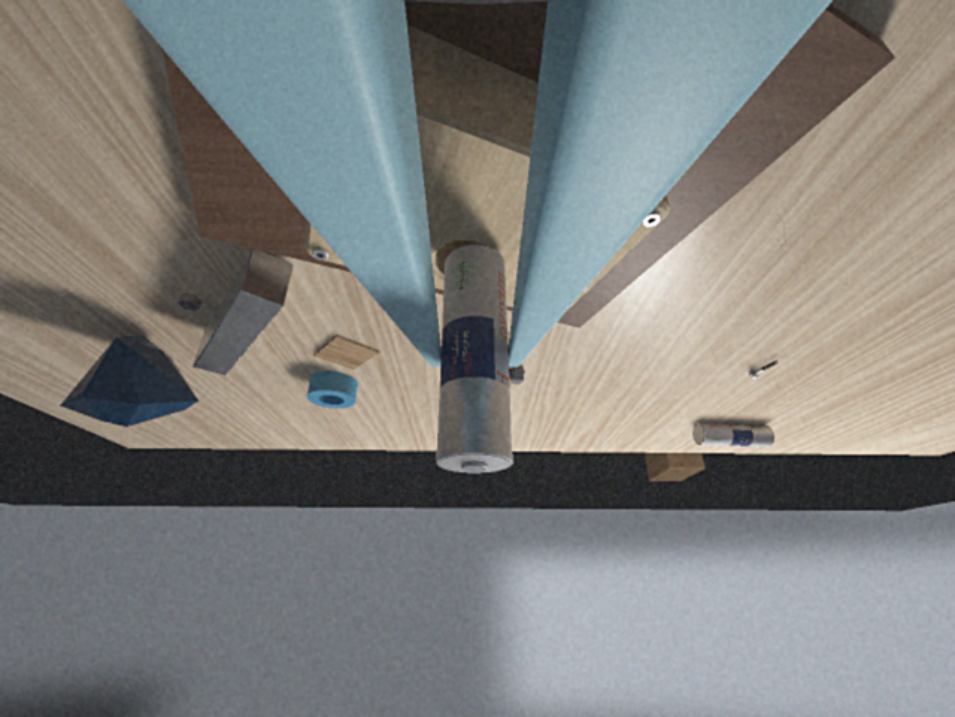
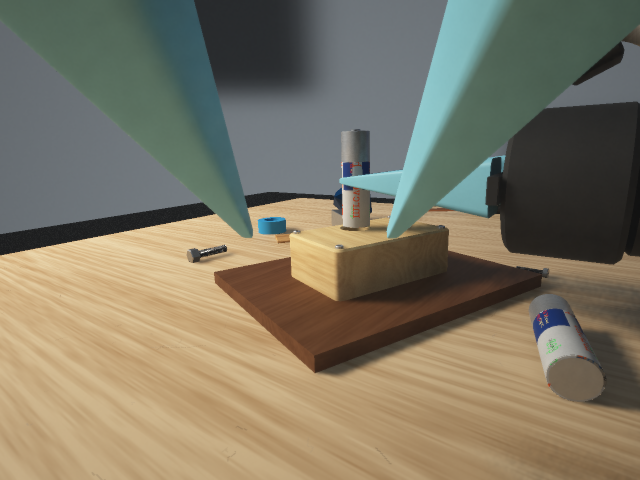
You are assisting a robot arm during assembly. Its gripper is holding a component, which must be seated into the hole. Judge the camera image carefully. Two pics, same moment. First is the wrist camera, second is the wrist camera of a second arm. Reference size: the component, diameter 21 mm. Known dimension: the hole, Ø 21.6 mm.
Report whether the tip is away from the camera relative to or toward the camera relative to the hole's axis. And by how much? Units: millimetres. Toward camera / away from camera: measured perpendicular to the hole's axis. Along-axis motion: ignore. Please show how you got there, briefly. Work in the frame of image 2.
Image 2: tip at [356, 225], hole at [355, 227]
Image 1: tip at [475, 264], hole at [464, 264]
Let g be the gap along the axis, d the offset away from image 2's camera, and s the offset to the right in image 2
s ≈ 0.8 mm
In image 2 it looks 1.6 mm out along the axis: 0.98 g + 0.21 d = 1.6
In image 1 it looks 3.6 mm across the axis (right is positive): -0.84 d - 0.53 s = 3.6
Solving: g = 2.7 mm, d = -4.8 mm
Final answer: toward, 4.8 mm
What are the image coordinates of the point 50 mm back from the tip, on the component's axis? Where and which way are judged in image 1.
[474, 397]
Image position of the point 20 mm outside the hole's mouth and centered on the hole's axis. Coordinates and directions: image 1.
[464, 311]
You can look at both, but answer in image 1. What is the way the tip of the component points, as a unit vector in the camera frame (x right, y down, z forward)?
[0.00, -0.89, 0.45]
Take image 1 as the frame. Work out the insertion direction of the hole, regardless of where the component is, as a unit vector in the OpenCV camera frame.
[0.00, -0.89, 0.45]
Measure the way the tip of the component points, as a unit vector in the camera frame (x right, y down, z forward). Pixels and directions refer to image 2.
[0.03, 0.97, 0.23]
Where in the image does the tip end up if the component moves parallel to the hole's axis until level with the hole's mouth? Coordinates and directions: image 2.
[356, 228]
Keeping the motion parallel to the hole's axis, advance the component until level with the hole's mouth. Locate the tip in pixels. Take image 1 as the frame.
[475, 258]
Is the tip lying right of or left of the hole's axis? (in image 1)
right
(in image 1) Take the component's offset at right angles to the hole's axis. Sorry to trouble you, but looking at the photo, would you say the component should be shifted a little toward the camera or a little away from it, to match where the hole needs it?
away
